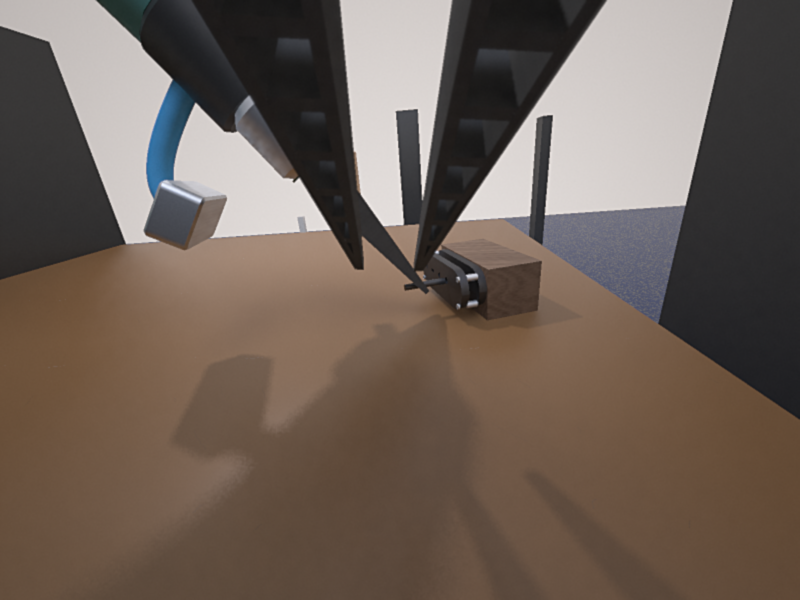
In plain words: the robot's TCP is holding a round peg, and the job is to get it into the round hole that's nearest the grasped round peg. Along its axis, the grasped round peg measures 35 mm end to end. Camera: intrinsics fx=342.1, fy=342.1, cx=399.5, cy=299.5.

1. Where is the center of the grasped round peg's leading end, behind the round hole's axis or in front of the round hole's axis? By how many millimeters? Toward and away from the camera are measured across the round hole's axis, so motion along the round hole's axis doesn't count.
Hard to tell from this view: probably between 2.0 mm in front and 9.0 mm behind. I'd look again from closer, or from another side.
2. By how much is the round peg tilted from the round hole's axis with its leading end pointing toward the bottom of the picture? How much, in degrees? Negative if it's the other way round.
0
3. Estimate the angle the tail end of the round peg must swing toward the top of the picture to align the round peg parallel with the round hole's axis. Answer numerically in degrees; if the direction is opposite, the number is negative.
0
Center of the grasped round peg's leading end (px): [444, 280]
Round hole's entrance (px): [446, 280]
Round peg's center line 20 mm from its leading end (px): [421, 284]
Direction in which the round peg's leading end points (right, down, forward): [0.96, -0.17, 0.23]
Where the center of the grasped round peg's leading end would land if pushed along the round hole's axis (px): [446, 280]
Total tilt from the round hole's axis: 0°
